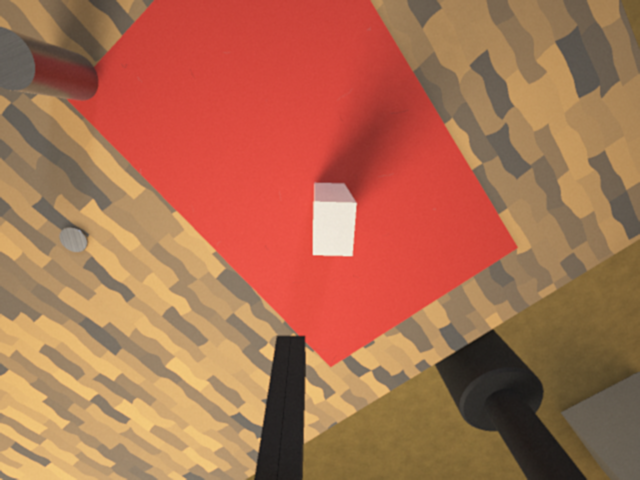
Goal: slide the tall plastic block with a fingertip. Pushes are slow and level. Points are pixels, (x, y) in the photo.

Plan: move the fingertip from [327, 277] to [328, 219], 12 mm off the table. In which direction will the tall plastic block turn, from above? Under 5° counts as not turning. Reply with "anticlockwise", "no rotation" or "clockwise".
no rotation

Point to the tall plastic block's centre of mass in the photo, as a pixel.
[330, 214]
